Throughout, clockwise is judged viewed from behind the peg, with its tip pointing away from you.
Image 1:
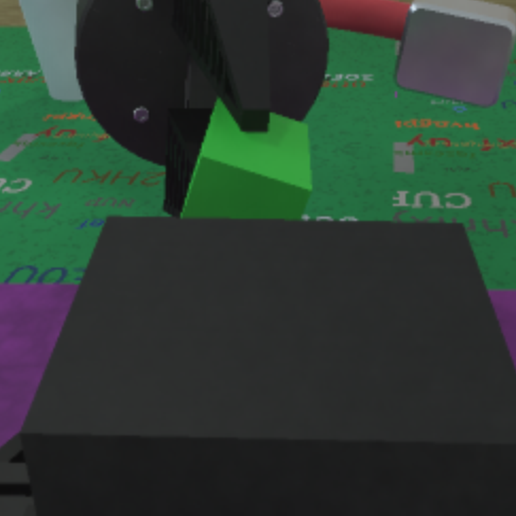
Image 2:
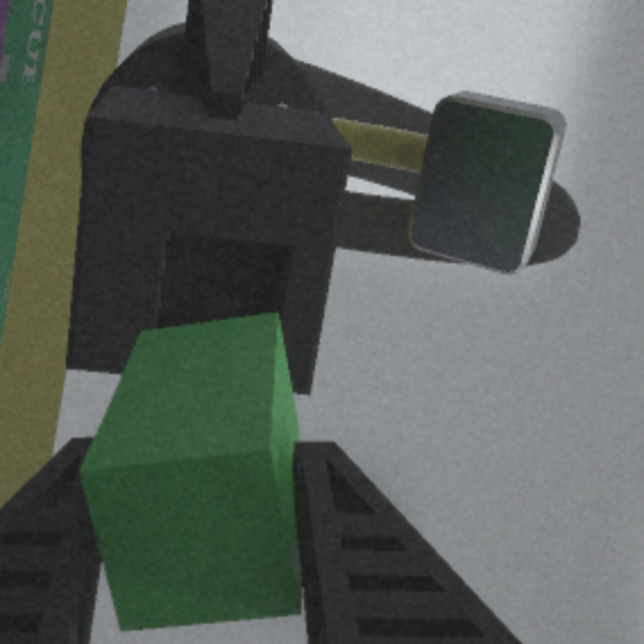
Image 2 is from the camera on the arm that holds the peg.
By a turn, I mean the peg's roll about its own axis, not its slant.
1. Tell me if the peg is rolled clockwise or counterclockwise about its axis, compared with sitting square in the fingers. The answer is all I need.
counterclockwise
